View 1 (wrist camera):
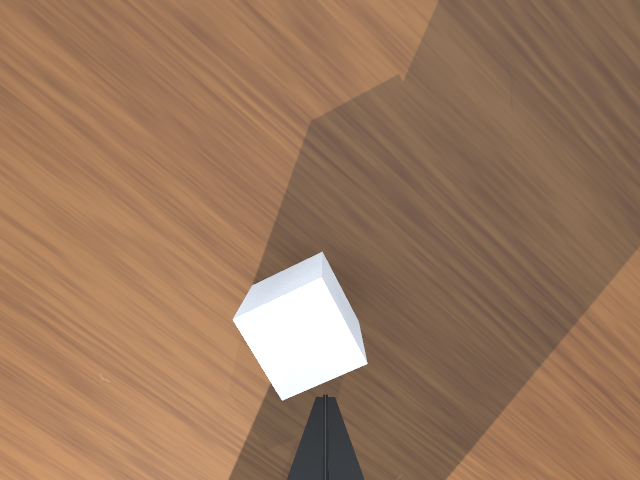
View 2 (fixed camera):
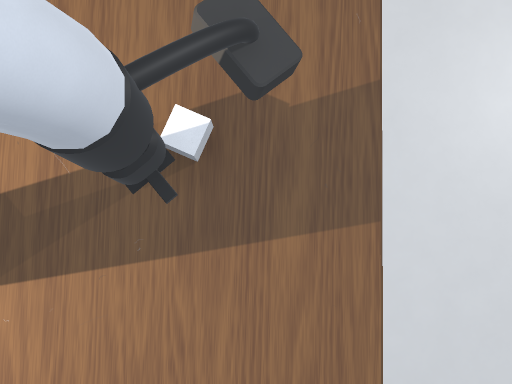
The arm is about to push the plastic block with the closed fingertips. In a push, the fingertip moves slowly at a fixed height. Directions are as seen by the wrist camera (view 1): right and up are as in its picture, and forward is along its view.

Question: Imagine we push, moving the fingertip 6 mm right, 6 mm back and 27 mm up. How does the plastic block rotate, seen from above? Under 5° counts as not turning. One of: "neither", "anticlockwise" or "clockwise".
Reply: anticlockwise

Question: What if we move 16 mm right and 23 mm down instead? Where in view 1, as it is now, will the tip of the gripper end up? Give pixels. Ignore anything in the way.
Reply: (368, 468)

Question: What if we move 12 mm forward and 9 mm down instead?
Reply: (325, 416)
